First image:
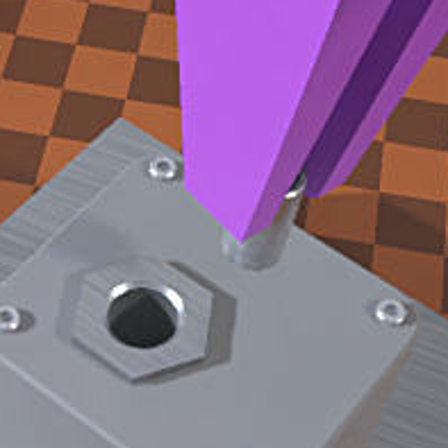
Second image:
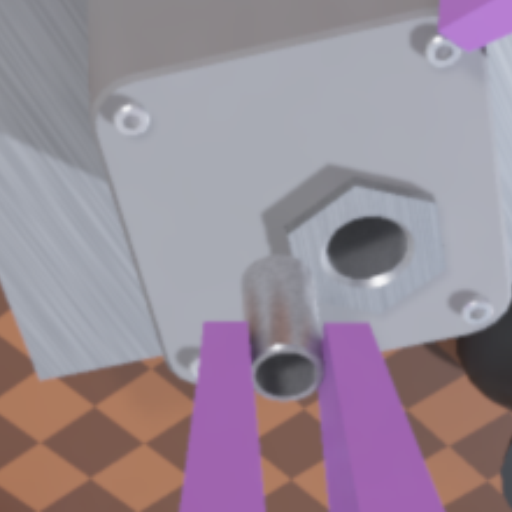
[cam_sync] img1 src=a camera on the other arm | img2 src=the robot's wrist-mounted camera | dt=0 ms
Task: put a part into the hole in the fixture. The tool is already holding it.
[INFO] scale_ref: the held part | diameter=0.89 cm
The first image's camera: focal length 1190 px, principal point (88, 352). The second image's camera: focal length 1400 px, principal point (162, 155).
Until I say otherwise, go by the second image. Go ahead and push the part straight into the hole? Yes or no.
No. Tilt the part's back end 3.1° to the right, pivoting on its tip. Shift the part 12.1 mm to the right and 9.4 mm away from the viewer. Then push it straight in.
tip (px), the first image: (252, 246)
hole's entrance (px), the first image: (143, 314)
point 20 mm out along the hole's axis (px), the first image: (151, 233)
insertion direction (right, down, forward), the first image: [-0.02, 0.52, 0.85]
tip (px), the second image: (277, 282)
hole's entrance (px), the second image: (367, 252)
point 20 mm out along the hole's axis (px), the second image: (396, 357)
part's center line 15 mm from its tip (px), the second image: (285, 369)
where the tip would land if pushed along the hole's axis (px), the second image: (265, 218)
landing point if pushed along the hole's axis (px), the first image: (241, 296)
